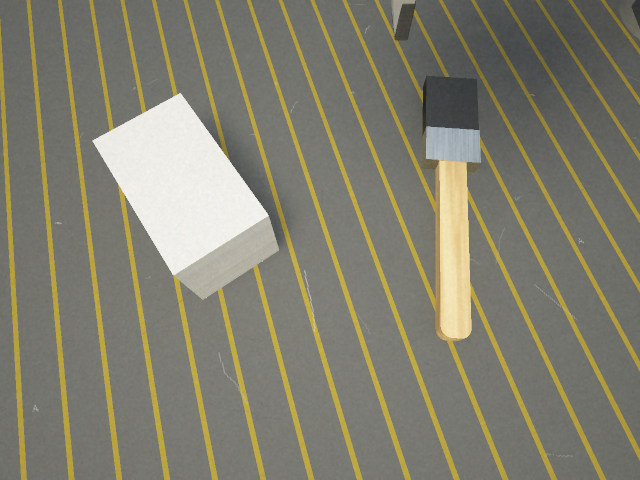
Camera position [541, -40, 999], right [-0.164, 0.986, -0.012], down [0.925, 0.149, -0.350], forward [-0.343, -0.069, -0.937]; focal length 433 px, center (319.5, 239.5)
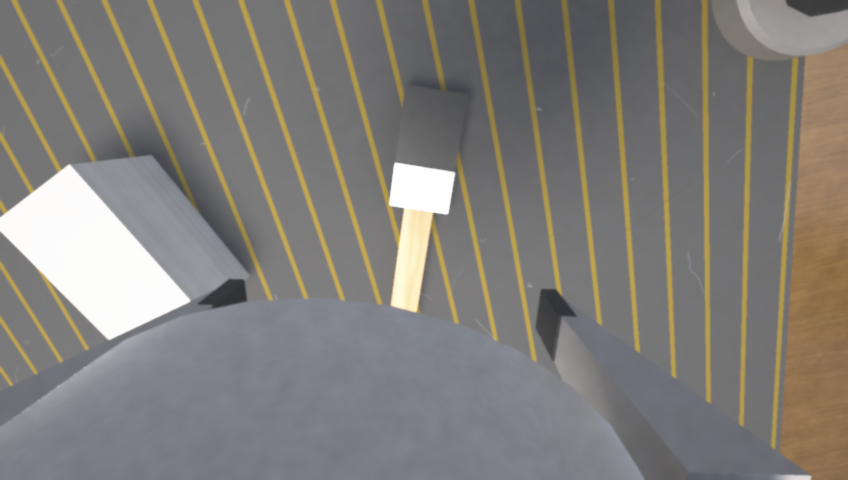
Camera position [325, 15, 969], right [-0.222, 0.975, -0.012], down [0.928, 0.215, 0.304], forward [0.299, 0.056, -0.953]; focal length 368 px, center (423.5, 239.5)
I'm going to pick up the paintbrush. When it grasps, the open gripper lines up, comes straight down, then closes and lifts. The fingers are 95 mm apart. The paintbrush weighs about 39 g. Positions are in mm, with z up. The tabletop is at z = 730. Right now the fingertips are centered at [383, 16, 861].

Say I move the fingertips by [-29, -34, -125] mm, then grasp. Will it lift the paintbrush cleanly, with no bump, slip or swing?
No.

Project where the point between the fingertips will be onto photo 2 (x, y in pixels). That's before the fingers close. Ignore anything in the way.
[366, 158]

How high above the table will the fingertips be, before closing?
6 mm

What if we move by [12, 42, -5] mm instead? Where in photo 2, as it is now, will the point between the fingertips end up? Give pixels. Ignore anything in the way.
[501, 352]

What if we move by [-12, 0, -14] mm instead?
[402, 256]
